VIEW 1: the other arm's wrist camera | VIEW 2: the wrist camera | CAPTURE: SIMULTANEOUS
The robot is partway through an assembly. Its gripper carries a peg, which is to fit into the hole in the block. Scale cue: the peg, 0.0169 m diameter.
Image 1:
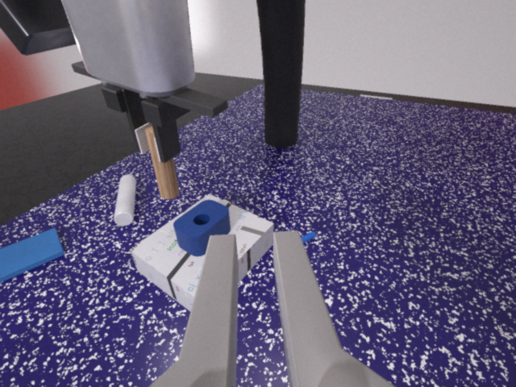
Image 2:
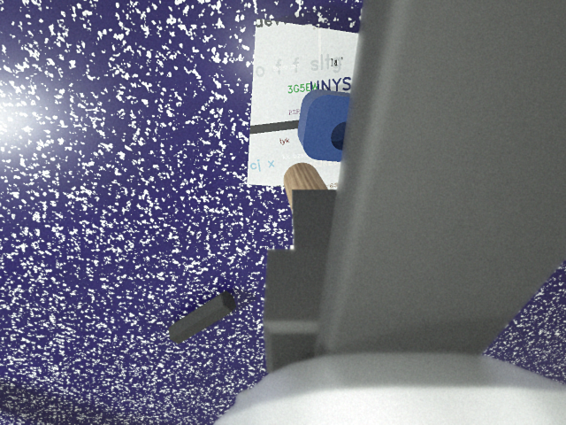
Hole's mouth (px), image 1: x=201, y=219
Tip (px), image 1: x=170, y=193
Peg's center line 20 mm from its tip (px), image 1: x=166, y=174
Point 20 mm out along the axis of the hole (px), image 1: x=199, y=205
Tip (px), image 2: x=301, y=179
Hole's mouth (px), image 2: x=345, y=136
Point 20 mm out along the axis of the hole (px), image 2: x=354, y=144
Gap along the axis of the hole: 61.8 mm
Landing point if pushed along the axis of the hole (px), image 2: x=288, y=142
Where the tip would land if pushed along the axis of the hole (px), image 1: x=181, y=241
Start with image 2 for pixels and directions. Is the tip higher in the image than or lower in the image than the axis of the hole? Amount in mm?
3.6 mm lower
